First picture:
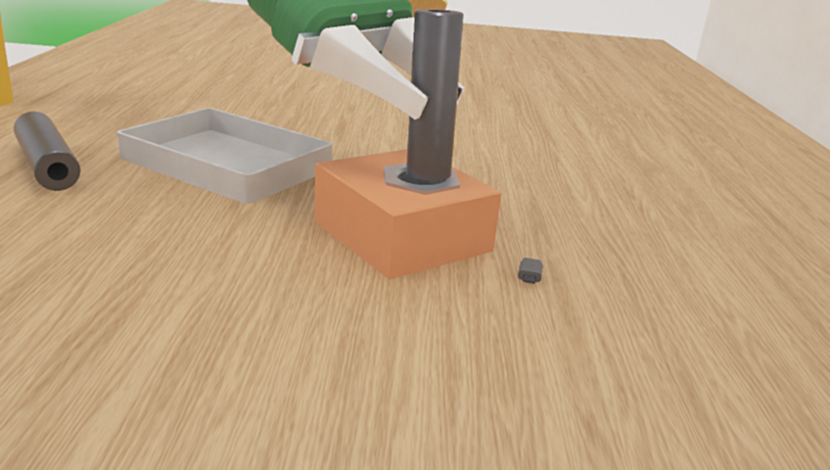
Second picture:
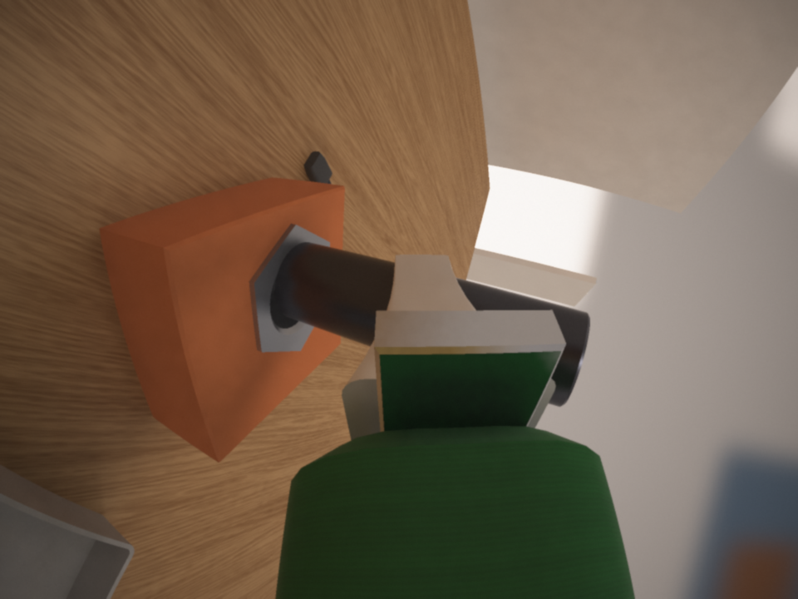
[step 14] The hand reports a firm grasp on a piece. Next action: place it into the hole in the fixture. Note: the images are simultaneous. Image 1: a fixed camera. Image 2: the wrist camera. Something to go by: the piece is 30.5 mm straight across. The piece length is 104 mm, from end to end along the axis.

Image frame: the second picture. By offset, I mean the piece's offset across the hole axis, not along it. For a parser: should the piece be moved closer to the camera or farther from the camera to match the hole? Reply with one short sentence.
It should be moved farther from the camera.
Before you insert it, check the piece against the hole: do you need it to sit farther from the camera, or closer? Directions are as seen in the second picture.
Farther
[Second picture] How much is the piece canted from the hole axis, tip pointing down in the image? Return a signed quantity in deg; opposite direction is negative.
-1
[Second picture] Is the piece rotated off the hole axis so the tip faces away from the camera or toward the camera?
Away
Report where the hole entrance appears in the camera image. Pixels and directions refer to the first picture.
(421,175)
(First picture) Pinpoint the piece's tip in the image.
(428,173)
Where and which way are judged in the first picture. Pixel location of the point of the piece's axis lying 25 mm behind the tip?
(431,136)
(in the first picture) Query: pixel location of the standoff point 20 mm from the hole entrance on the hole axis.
(423,146)
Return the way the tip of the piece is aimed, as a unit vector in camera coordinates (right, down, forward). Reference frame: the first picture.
[-0.05, 0.92, 0.38]
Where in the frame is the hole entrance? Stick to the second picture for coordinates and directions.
(297,292)
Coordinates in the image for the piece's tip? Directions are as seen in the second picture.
(301,280)
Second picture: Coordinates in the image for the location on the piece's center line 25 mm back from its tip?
(355,296)
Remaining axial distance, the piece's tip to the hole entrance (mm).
1.1 mm
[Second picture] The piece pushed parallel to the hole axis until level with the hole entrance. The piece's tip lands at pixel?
(298,279)
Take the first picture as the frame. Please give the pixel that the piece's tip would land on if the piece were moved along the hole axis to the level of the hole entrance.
(428,174)
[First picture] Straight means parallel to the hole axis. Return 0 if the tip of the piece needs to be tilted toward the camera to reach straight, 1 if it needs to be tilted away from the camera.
1
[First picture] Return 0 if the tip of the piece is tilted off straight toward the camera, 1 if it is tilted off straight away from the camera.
0
